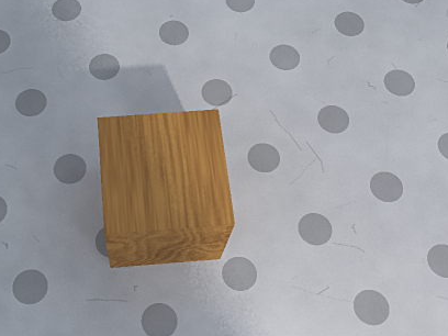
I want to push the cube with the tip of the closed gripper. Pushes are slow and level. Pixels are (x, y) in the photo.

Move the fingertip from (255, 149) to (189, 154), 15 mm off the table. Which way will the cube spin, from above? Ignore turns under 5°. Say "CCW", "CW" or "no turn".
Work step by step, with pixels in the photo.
In the photo, it goes mostly left.
The center of mass is at (161, 192). Projected to the push's height, it's at (161, 202).
The push's line passes above the center of mass.
Pushing left, above the center of mass, turns it counterclockwise.
Answer: CCW
